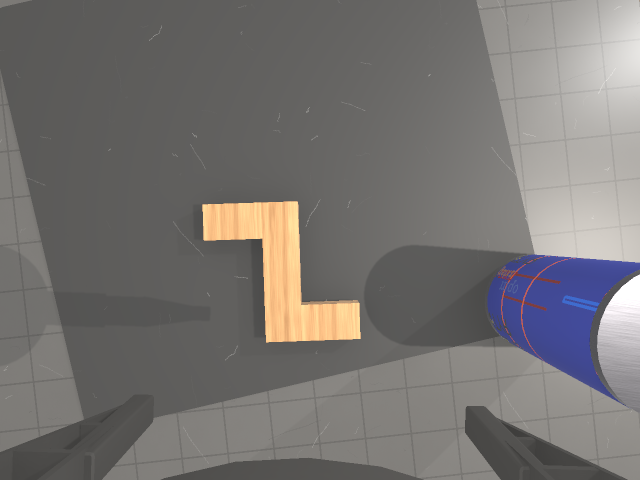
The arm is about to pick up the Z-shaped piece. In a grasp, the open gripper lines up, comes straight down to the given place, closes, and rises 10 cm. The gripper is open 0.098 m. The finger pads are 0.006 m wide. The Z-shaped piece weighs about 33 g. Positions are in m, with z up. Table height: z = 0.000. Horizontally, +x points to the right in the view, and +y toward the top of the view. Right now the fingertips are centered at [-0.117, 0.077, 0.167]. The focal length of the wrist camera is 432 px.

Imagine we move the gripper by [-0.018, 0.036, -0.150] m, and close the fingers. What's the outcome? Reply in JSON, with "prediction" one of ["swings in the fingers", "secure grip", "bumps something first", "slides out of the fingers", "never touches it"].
{"prediction": "never touches it"}

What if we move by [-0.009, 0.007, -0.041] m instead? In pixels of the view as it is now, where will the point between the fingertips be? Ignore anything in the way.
[289, 356]

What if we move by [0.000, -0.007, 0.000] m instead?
[309, 437]

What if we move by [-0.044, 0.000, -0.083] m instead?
[225, 347]
